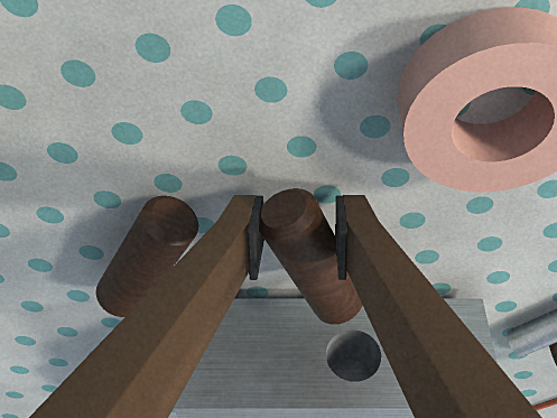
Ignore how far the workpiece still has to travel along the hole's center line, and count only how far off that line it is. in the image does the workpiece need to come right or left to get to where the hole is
right
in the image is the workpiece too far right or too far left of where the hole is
too far left
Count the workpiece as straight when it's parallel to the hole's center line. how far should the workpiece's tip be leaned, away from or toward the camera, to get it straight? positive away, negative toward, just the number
-3°
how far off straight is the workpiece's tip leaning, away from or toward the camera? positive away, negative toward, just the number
+3°
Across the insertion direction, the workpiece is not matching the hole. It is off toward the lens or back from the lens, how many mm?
Back from the lens, 8.5 mm.
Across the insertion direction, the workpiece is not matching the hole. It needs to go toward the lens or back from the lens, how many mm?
Toward the lens, 8.5 mm.
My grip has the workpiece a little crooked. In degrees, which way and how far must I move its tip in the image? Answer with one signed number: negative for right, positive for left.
19°
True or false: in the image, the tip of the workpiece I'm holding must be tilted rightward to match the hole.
False
